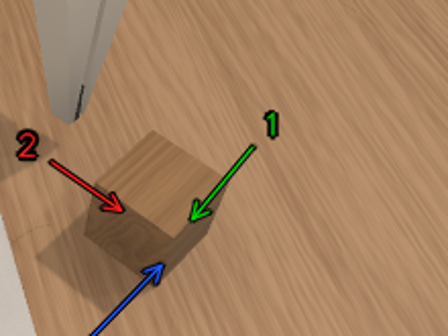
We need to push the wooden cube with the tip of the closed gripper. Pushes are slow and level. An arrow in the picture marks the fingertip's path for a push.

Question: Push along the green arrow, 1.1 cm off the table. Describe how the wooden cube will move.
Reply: It slides, and turns clockwise by about 20° (seen from above).
